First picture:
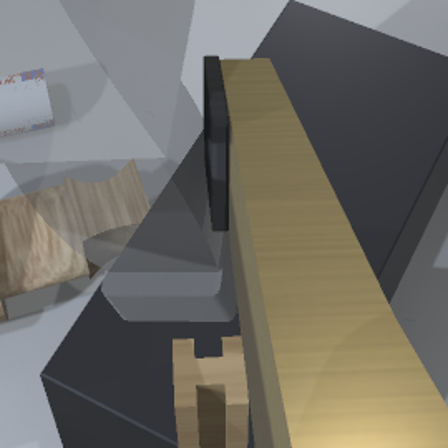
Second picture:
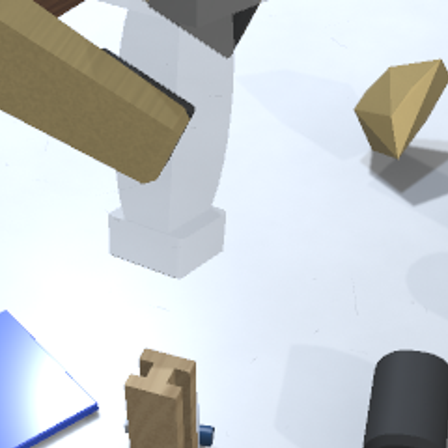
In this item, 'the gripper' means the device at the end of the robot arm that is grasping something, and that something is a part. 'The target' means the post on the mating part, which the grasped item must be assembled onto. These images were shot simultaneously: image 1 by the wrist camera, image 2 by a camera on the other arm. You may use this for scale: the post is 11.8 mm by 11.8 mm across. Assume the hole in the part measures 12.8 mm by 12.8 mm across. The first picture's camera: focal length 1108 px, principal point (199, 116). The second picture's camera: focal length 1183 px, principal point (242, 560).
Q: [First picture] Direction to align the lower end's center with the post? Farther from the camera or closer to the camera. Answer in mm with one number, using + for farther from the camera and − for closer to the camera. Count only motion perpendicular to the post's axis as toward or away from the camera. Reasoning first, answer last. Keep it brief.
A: The first picture: lower end at (185, 267), post at (209, 371)
The second picture: lower end at (166, 252), post at (160, 372)
Let g be the gap along the axis, d the offset away from the first picture's camera, and s the offset to the right in the first picture
s ≈ -2.8 mm
In the first picture it looks 14.3 mm out along the axis: 0.42 g + 0.91 d + 0.02 s = 14.3
In the second picture it looks 23.0 mm out along the axis: 0.7 g - 0.29 d - 0.65 s = 23.0
Solving: g = 30.9 mm, d = 1.5 mm
=> -1.5
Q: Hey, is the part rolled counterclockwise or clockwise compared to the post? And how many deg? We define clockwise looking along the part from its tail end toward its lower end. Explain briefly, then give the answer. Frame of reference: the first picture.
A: Across its lower end, its midline runs from (130, 267) to (242, 267)
Matched to the post, that would run from (129, 278) to (243, 256)
So it's rolled about 12° clockwise
=> 12° clockwise
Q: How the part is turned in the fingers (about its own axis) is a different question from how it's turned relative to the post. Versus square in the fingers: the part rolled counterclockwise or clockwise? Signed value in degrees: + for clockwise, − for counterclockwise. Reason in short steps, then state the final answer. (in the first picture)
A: Across its lower end, its midline runs from (130, 267) to (242, 267)
Square in the fingers, that would run from (129, 278) to (243, 256)
So it's rolled about 11° clockwise
=> 11
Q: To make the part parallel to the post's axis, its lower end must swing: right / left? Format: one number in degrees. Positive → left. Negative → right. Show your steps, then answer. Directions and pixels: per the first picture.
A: Lower end at (185, 267)
50 mm back along its center line: (46, 50)
If it were straight, that would be at (170, 28)
The difference has a component of 125.5 px left
At about 9.47 px/mm, that's 125.5 / 9.47 = 13.3 mm
Its tail end leans asin(13.3 / 50) = 15° that way, so its lower end points right
=> 15
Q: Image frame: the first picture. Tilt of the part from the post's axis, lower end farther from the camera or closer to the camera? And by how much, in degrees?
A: 1° farther
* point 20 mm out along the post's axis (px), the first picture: (207, 313)
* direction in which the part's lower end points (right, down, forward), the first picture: [0.29, 0.57, 0.77]
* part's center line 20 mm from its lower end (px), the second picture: (172, 151)
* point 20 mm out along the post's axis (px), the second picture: (156, 302)
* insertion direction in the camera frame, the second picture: [-0.02, 0.58, 0.82]
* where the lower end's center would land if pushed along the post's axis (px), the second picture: (171, 366)
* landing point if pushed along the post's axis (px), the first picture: (192, 362)
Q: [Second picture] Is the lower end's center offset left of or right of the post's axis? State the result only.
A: right
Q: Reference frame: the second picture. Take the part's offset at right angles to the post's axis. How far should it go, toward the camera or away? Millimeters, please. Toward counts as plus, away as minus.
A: +1.9 mm
